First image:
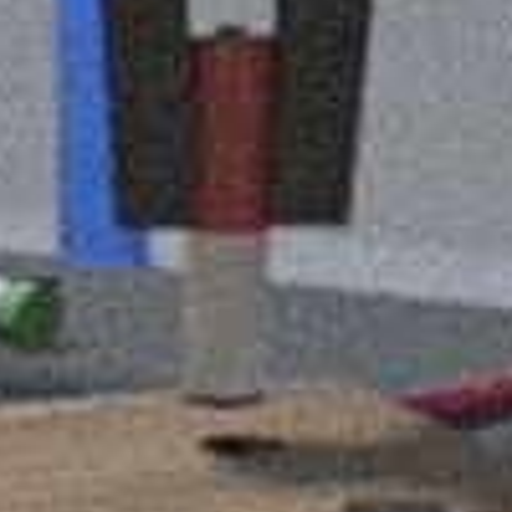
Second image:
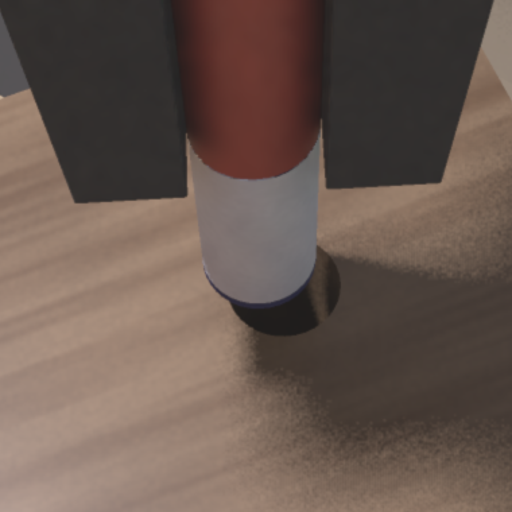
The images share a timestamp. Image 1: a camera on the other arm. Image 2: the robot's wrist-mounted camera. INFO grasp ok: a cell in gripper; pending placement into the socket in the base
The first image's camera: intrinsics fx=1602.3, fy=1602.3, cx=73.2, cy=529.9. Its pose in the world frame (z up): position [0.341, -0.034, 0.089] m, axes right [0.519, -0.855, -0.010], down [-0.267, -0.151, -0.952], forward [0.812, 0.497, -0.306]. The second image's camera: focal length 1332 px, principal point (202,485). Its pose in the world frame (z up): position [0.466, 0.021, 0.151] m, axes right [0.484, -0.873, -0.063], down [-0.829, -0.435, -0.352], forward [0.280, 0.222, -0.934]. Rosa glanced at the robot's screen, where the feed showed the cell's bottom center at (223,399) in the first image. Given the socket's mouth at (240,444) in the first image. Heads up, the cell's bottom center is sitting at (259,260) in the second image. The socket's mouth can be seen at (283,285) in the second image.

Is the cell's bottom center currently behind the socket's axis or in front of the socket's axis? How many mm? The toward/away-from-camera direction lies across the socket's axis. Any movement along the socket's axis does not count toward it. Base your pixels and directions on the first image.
in front, 1 mm
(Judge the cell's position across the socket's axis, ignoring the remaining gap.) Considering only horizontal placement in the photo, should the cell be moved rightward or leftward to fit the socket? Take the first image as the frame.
It should be moved rightward.
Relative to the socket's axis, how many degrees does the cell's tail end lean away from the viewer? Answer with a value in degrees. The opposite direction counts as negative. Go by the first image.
-1
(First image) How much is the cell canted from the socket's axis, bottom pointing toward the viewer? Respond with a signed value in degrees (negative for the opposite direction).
-1
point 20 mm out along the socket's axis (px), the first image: (243,288)
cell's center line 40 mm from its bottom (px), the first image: (230,70)
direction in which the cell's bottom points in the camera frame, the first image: [0.01, 0.95, 0.32]
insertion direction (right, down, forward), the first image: [0.01, 0.95, 0.31]
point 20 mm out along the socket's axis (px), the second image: (282,167)
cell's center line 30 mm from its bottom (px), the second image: (250,52)
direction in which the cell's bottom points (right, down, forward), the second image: [0.06, 0.34, 0.94]
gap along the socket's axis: 6 mm
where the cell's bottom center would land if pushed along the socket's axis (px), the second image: (260,292)
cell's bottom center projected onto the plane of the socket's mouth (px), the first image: (223,446)
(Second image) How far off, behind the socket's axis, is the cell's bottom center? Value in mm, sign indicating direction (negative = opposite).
-1
